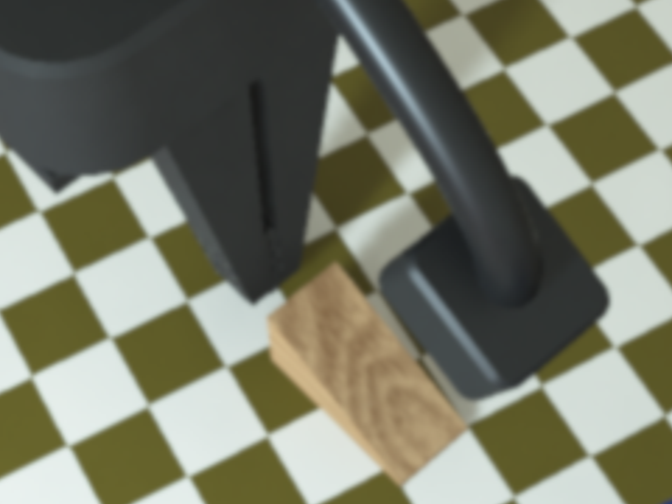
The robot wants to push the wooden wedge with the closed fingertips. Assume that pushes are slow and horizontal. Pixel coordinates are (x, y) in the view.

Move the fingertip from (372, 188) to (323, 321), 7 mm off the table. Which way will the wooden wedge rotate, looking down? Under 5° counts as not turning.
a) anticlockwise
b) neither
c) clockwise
a
